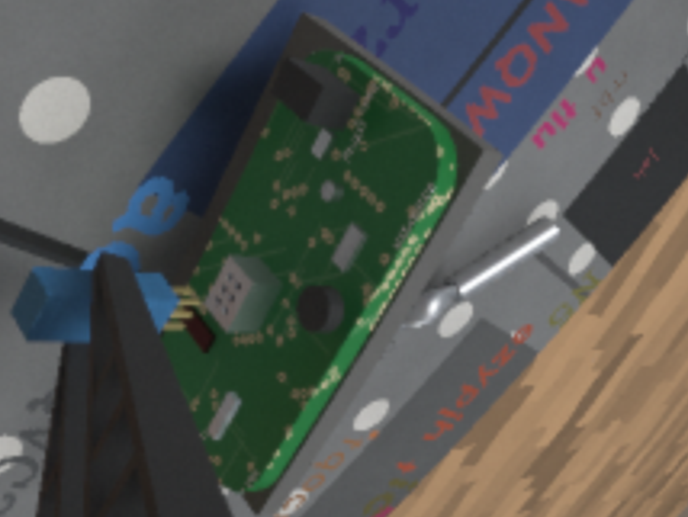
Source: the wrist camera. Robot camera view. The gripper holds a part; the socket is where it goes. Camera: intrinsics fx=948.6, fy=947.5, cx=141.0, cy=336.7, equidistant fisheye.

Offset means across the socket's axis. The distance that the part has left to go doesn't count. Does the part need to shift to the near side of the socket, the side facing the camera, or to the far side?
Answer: far
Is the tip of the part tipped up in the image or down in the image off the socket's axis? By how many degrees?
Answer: 0°
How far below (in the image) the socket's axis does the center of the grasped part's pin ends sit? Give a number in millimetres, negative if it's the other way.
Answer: 3
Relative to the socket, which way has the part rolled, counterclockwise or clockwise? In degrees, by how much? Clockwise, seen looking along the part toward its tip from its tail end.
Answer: Hard to tell from this view: probably between 9° clockwise and 24° counterclockwise. I'd look again from closer, or from another side.
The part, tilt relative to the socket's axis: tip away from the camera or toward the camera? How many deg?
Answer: 5° away
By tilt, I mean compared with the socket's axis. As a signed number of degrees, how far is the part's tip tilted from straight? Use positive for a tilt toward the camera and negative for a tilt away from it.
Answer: -5°
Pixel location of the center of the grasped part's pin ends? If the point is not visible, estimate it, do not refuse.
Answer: x=186, y=308
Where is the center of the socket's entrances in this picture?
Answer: x=227, y=293
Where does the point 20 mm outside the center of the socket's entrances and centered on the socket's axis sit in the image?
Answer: x=127, y=289
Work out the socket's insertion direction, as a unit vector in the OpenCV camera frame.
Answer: [0.82, 0.01, 0.57]
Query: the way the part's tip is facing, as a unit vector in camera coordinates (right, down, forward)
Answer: [0.76, 0.00, 0.65]
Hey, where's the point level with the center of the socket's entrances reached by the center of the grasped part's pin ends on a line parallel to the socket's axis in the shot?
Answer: x=234, y=310
